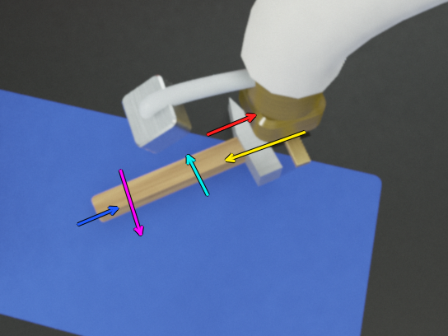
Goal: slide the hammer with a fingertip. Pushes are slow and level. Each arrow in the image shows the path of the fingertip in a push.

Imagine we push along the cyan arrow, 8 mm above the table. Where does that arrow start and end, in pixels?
From [207, 194] to [187, 156]

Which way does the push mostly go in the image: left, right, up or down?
up

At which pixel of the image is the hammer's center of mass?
[244, 149]

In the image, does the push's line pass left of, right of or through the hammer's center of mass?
Left of it

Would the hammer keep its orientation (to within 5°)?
No.
